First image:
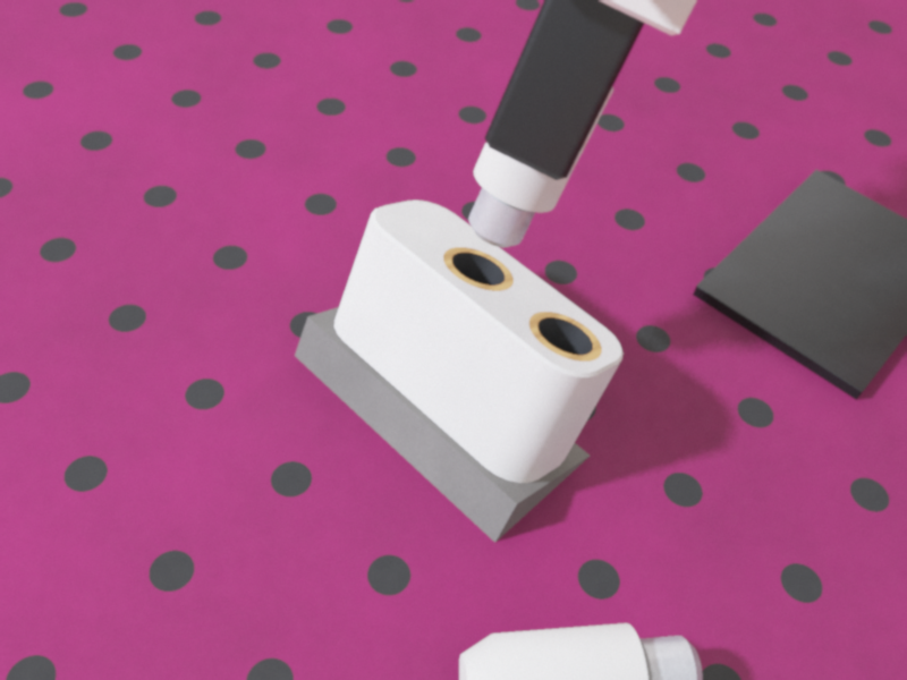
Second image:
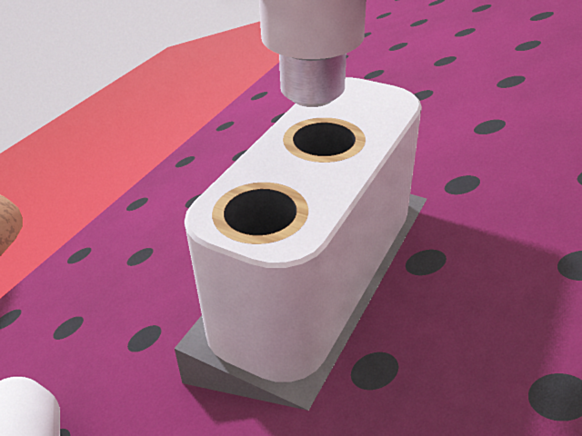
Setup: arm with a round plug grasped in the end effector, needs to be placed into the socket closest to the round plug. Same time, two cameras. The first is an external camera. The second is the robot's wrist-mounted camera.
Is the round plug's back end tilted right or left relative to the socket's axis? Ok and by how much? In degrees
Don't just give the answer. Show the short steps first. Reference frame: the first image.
Leading end at [492, 235]
10 mm back along its center line: [508, 201]
If it were straight, that would be at [507, 200]
The difference has a component of 1.2 px right
At about 4.17 px/mm, that's 1.2 / 4.17 = 0.3 mm
Its back end leans asin(0.3 / 10) = 2° that way, so its leading end points left
Final answer: 2° right
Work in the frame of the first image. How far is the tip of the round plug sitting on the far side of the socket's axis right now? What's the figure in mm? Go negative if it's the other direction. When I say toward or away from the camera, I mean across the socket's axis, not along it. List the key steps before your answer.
The first image: leading end at [492, 235], socket at [478, 268]
The second image: leading end at [312, 95], socket at [324, 138]
Let g be the gap along the axis, d the offset away from the first image's camera, and s the offset to the right in the first image
s ≈ -0.1 mm
In the first image it looks 8.7 mm out along the axis: 0.88 g + 0.47 d = 8.7
In the second image it looks -2.6 mm across the axis (right is positive): 1.0 d + 0.06 s = -2.6
Solving: g = 11.3 mm, d = -2.6 mm
Final answer: -2.6
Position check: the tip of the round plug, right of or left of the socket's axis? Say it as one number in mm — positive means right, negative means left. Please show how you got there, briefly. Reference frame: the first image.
Leading end at [492, 235], socket at [478, 268]
Gap along the axis ≈ 11.2 mm
Pushed straight in, it lands at [476, 272]
Its miss has a component of 0.6 px left
Scale that way ≈ 3.95 px/mm
Offset = 0.6 / 3.95 = 0.2 mm
Final answer: -0.2
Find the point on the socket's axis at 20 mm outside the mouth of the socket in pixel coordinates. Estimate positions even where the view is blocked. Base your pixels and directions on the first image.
[507, 201]
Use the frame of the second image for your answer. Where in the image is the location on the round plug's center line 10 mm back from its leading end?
[312, 53]
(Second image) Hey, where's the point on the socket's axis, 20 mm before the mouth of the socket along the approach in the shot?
[325, 58]
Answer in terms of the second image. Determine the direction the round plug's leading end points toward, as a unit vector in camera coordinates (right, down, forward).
[0.03, 0.75, 0.66]
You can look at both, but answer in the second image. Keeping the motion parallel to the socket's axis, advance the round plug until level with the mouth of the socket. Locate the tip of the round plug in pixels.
[312, 138]
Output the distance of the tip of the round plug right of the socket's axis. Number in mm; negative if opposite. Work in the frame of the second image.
-2.6
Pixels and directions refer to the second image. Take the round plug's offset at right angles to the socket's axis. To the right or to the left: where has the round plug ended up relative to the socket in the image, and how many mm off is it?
To the left, 2.6 mm
